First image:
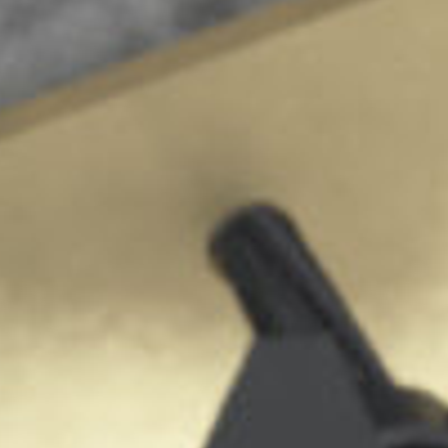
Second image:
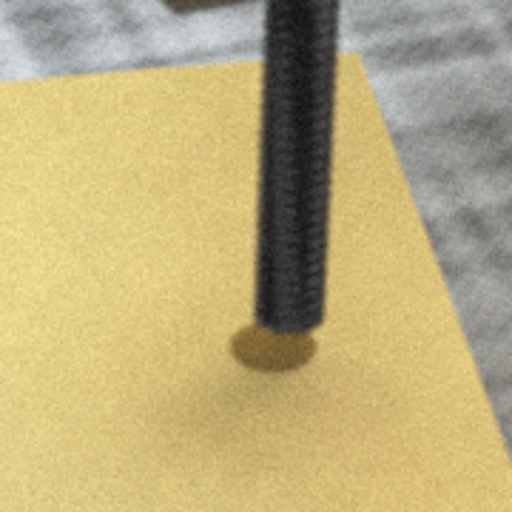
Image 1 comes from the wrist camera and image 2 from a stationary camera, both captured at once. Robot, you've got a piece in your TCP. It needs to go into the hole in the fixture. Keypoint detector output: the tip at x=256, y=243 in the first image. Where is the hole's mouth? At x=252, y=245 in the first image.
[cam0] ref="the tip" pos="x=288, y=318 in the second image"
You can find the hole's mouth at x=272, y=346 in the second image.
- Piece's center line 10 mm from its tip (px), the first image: x=283, y=293
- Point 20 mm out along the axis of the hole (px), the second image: x=276, y=133
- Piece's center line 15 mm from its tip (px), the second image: x=295, y=149
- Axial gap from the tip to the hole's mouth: 2.5 mm
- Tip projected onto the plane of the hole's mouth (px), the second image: x=288, y=343
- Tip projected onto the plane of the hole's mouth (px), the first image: x=246, y=232

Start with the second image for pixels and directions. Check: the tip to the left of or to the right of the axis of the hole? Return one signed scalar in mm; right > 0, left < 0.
1.2

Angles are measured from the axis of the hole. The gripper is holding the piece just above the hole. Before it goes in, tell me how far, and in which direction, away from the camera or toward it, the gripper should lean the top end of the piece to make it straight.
5 degrees, toward the camera

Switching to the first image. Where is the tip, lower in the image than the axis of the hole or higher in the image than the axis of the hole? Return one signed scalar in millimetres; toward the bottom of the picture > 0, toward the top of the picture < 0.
-1.1

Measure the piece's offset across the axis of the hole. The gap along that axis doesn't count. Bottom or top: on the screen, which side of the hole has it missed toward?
top
